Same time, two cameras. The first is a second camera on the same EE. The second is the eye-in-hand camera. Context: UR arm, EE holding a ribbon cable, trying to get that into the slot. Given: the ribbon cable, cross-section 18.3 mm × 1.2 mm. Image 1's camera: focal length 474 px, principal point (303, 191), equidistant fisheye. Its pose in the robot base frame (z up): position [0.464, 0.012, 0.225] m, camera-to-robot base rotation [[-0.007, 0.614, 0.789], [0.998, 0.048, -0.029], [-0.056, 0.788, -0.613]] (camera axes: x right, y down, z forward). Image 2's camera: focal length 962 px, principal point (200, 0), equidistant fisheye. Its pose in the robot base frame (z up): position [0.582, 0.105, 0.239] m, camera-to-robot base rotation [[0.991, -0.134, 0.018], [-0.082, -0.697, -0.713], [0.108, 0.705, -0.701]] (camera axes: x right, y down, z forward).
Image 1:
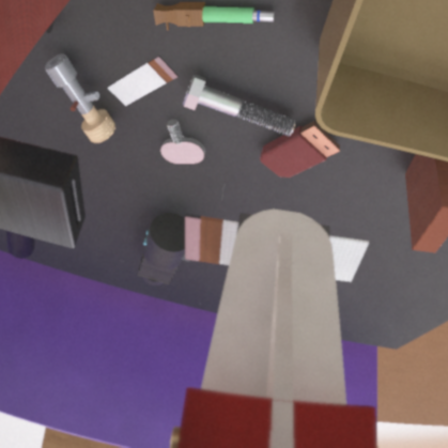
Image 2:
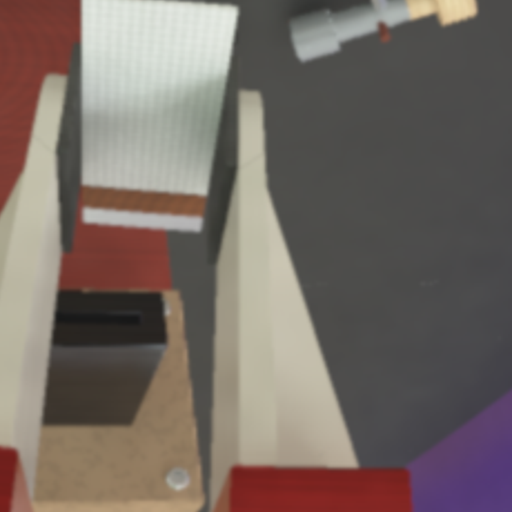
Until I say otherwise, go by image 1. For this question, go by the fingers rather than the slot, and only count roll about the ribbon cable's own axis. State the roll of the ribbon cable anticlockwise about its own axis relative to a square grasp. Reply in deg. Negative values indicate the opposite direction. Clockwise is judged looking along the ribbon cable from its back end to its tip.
0

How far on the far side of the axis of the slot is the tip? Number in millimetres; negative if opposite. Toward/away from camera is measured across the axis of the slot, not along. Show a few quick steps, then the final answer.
Image 1: tip at (185, 237), slot at (75, 205)
Image 2: tip at (142, 223), slot at (88, 317)
Let g be the gap along the axis, d the offset away from image 1's camera, and s the offset downward in image 1
s ≈ 1.6 mm
In image 1 it looks 31.2 mm out along the axis: 0.97 g + 0.26 d = 31.2
In image 2 it looks 4.4 mm across the axis (right is positive): 0.69 d + 0.72 s = 4.4
Solving: g = 30.9 mm, d = 4.7 mm
=> 4.7

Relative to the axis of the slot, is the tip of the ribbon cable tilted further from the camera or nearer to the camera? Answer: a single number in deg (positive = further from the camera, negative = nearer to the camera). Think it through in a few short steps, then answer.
If it were straight, the ribbon cable would be seen about 89° from end-on
It's seen about 83° from end-on
Its back end leans 89 - 83 = 6° nearer to the camera, so its tip points further from the camera
=> 6

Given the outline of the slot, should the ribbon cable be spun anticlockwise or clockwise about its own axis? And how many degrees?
8° anticlockwise

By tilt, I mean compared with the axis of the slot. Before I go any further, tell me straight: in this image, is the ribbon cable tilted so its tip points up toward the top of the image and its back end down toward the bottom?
No

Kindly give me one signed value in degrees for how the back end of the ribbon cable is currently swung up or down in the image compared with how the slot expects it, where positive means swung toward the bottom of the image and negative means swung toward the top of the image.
-4°
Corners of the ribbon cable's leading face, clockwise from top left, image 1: (186, 213), (186, 255), (185, 259), (185, 216)
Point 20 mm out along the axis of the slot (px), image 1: (146, 222)
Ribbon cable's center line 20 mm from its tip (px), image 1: (257, 248)
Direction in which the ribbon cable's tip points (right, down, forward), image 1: [-0.98, -0.15, -0.11]
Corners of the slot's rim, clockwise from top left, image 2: (34, 310), (140, 313), (141, 323), (35, 320)
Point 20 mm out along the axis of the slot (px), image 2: (102, 263)
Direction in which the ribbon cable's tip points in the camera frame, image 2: [-0.09, 0.71, 0.70]
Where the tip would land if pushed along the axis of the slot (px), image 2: (114, 312)
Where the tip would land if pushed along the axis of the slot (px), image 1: (78, 211)

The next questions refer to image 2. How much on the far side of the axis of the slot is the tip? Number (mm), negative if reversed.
2.4

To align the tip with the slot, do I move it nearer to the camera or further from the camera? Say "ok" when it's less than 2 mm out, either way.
Nearer
